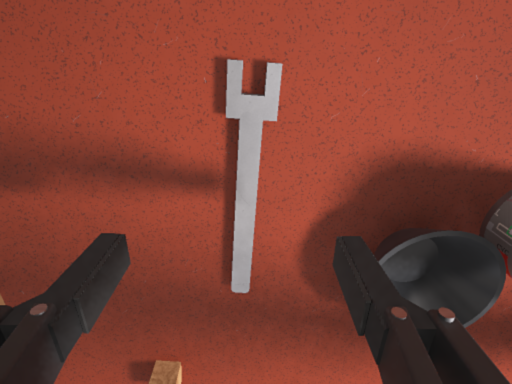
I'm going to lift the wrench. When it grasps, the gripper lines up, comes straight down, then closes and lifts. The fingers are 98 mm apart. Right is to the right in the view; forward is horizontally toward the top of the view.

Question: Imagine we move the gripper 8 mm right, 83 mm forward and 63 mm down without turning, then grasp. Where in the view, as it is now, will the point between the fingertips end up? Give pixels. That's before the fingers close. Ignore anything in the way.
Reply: (249, 58)

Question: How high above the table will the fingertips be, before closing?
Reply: 3 mm

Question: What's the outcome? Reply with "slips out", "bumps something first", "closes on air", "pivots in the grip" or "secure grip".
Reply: secure grip

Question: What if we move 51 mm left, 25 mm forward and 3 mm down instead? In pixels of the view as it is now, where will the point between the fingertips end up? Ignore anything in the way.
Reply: (116, 200)

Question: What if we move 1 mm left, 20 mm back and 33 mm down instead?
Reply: (235, 244)

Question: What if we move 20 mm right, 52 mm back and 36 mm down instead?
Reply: (269, 283)

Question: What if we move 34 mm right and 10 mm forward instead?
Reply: (305, 231)
